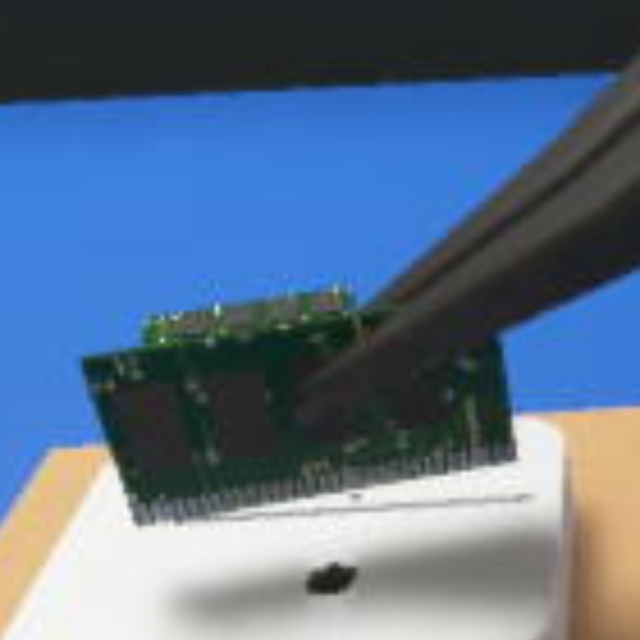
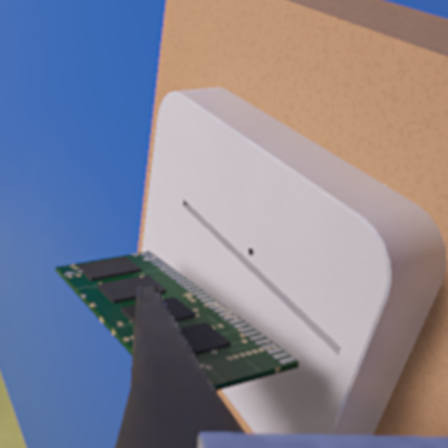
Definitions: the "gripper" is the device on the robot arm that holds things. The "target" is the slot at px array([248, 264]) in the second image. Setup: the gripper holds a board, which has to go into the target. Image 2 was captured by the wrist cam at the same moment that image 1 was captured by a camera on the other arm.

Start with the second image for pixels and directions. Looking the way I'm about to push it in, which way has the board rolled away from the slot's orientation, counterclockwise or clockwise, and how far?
Counterclockwise, 12°.
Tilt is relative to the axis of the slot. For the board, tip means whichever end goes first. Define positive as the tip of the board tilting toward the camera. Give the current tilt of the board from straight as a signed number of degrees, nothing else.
-2
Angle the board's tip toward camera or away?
toward
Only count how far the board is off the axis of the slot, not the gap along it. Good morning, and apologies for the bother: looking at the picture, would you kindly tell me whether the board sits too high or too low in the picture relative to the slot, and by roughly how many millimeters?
Too low, by 6 mm
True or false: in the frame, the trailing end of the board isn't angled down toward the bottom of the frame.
True
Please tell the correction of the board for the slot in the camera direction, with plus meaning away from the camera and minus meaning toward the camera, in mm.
-6 mm
